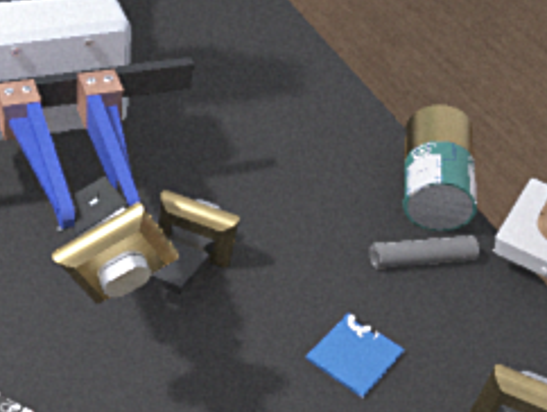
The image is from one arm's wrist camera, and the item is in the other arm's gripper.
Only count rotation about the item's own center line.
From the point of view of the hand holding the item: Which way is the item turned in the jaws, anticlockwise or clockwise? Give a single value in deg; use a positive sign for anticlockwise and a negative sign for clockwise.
-30
